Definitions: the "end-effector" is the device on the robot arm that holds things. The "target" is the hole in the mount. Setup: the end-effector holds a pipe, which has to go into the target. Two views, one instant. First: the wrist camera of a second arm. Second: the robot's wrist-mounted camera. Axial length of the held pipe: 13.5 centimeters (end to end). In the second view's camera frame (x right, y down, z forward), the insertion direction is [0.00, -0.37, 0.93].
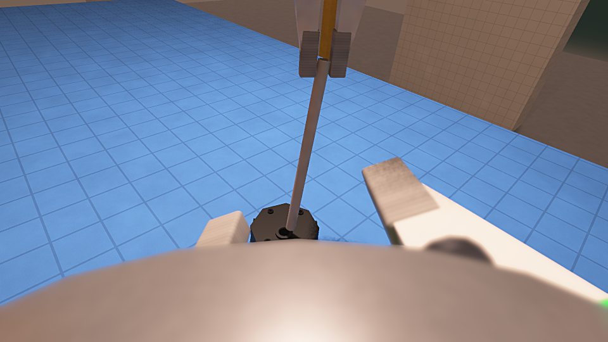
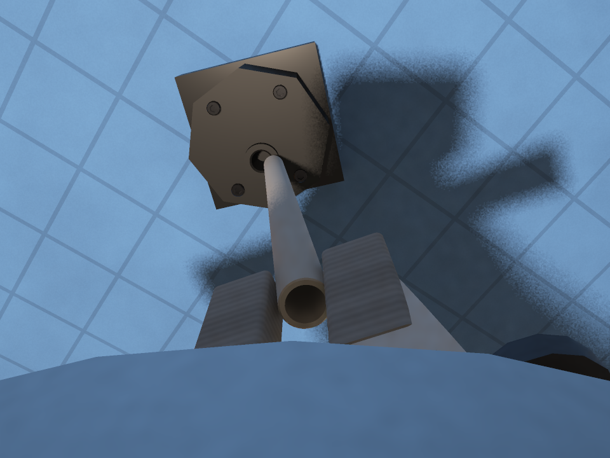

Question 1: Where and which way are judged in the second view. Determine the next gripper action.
Swing the pipe's back end 5° left and 6° down in the image, pivoting on its tip. Move the pipe 5.3 mm left. Then slide it straight in.
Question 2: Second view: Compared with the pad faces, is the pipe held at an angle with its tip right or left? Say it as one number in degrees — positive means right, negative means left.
-7
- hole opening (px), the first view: (284, 231)
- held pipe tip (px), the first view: (290, 227)
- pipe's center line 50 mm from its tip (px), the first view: (300, 177)
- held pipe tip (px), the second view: (273, 165)
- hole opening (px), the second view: (261, 161)
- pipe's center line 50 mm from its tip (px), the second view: (279, 189)
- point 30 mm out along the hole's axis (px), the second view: (255, 182)
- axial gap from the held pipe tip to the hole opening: 6.3 mm
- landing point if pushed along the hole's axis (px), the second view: (274, 161)
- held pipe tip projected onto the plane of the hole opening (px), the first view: (290, 232)
